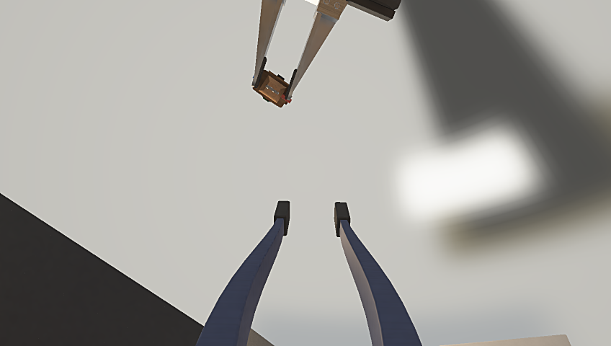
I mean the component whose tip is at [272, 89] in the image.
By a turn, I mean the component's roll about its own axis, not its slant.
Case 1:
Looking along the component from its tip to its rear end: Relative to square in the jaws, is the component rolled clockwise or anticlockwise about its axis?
Clockwise
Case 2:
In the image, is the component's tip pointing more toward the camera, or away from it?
Toward
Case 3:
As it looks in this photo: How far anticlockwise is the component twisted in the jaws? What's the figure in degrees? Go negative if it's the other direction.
-14.0
